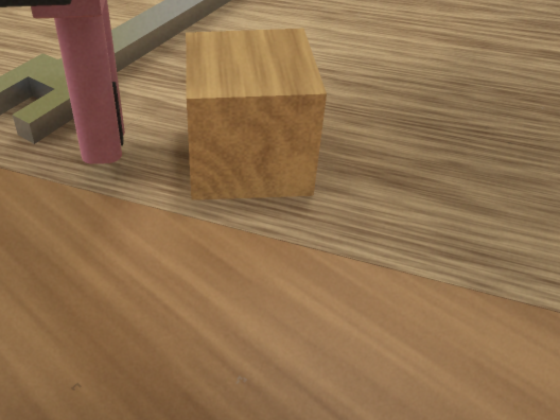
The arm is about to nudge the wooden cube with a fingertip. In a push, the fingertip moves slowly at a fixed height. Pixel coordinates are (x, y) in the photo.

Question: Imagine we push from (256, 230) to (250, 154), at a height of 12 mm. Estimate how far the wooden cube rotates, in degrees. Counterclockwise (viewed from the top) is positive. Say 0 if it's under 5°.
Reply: 0
